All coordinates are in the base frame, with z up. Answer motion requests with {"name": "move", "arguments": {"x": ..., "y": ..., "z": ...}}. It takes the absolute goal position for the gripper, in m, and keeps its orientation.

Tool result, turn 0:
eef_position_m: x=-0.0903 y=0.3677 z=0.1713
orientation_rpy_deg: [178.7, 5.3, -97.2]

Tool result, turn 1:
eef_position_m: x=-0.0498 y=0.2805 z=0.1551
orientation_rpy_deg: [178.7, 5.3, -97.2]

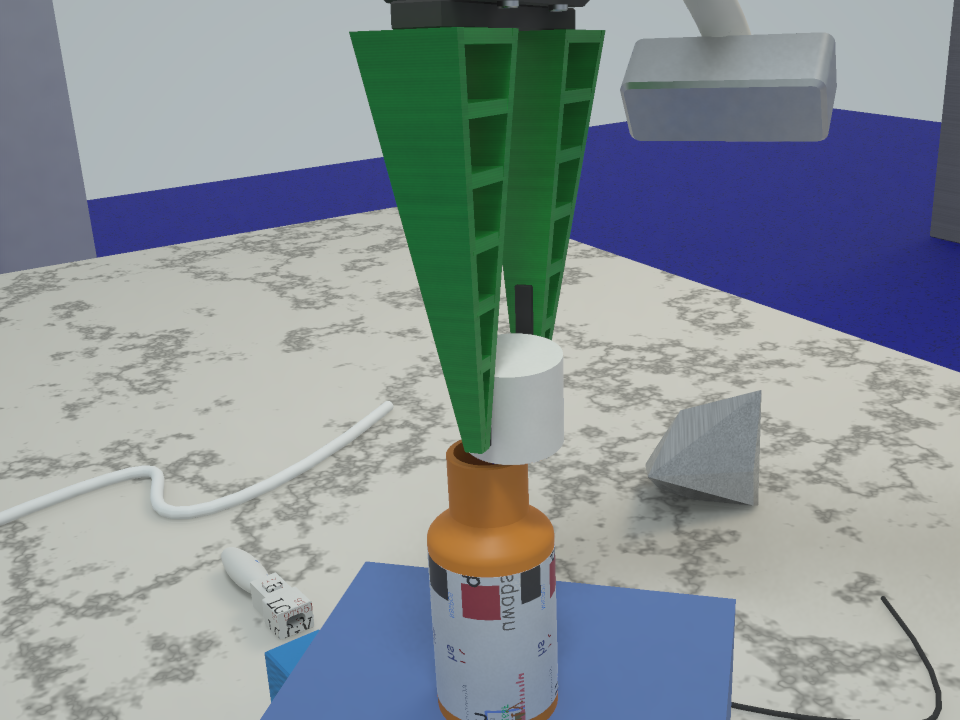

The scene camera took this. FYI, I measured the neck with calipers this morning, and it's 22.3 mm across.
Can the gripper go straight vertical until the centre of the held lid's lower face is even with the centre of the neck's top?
{"name": "move", "arguments": {"x": -0.0498, "y": 0.2805, "z": 0.1520}}
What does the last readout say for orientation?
[178.7, 5.3, -97.2]
